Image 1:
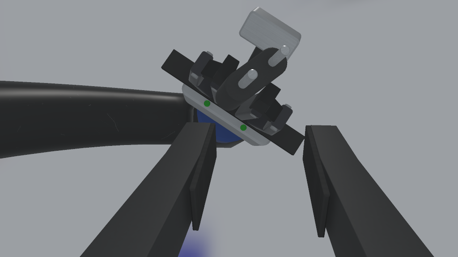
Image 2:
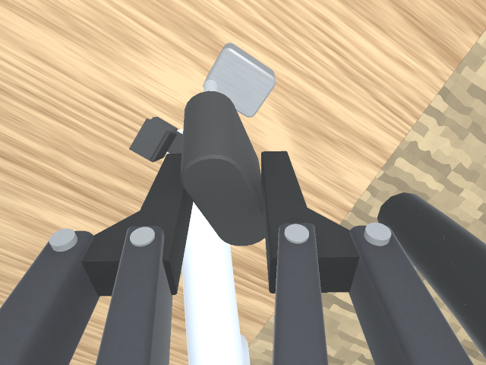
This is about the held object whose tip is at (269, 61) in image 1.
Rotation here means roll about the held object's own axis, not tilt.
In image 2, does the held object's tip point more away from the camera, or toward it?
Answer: Away
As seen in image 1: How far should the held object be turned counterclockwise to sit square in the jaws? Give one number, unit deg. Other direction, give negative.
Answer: +19
